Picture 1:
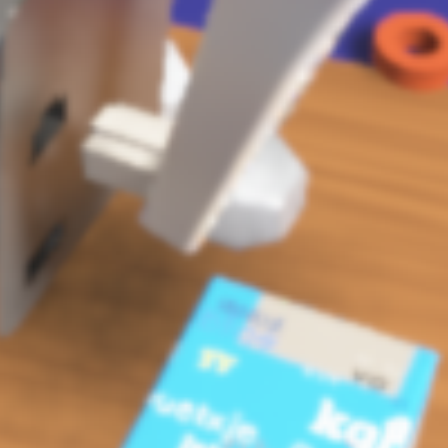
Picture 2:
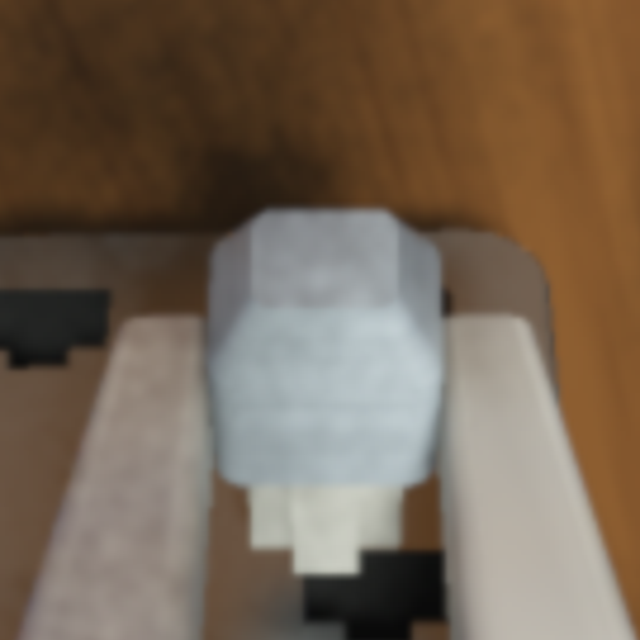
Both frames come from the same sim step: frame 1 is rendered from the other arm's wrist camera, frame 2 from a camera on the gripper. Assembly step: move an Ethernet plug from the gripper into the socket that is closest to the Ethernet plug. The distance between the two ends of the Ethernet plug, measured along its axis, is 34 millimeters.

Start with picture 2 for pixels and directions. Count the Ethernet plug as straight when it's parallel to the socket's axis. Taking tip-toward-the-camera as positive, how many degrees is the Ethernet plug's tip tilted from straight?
-5.4 degrees
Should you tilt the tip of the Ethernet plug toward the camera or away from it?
toward
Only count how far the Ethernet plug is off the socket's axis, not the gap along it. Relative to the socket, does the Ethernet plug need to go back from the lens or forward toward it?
Forward toward the lens, 2.2 mm.
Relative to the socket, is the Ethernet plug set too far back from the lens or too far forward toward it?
Too far back from the lens, 2.2 mm.
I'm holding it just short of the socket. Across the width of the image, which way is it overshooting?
To the left.
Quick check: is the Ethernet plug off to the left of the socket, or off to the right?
It's off to the left.
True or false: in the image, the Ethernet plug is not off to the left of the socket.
False
